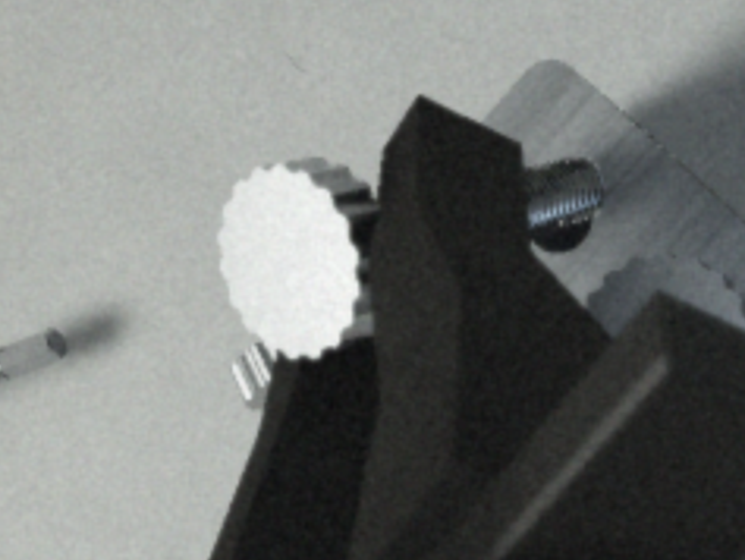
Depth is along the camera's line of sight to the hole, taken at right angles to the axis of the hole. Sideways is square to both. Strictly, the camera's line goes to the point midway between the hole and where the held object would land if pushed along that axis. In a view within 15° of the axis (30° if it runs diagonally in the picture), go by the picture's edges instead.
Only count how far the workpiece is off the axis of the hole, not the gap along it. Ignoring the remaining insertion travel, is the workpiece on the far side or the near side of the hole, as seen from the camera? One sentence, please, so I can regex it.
It is on the near side.
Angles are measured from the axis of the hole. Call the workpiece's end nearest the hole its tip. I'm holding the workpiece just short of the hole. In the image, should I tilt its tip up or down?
Down
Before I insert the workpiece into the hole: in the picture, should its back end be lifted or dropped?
Lifted
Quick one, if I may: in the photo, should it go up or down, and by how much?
Down, 4.7 mm
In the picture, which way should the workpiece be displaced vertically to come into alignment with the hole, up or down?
Down
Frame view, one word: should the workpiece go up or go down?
down
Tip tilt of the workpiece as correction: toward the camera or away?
As correction, the tip should be tilted 9° away from the camera.
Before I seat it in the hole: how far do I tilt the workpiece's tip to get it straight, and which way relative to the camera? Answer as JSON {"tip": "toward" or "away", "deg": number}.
{"tip": "away", "deg": 9}
